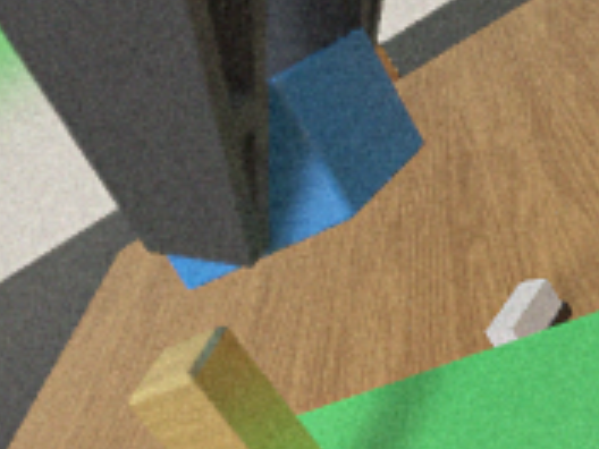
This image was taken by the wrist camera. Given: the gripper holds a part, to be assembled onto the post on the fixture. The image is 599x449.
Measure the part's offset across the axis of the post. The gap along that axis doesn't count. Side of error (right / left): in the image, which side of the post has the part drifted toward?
Right

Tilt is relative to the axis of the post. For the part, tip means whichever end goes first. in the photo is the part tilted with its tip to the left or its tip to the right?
left

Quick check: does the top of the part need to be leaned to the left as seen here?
Yes.

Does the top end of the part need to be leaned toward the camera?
Yes

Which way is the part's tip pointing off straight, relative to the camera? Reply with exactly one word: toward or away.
toward

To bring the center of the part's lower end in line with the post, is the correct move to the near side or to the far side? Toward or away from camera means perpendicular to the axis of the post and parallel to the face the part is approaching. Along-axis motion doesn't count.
Near side

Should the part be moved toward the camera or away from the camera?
toward the camera

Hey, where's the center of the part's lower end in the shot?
[310, 215]

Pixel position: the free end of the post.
[174, 360]

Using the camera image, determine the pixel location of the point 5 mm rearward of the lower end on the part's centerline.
[287, 177]

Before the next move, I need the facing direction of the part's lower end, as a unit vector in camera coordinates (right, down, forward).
[0.48, 0.84, 0.24]

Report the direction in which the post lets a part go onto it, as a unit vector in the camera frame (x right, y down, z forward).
[0.53, 0.76, 0.36]

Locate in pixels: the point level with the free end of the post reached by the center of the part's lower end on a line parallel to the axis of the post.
[319, 229]
